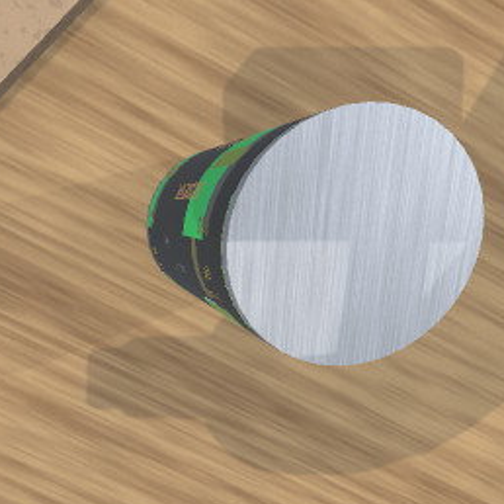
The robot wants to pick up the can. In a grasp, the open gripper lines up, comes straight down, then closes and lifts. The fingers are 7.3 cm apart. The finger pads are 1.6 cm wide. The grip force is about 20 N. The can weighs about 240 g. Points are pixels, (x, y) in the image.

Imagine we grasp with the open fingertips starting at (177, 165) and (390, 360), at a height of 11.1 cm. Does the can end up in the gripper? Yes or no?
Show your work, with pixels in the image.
Way in: clear.
The fingers overlap it by 2.3 cm from their tips.
Width at the pads: 5.2 cm
Once gripped, the pads press on it about 5° from head-on.
Weight: about 240 g
Center of mass: (263, 229), 0.9 cm horizontally from the middle of where it's gripped
The pads can hold that.
Answer: Yes
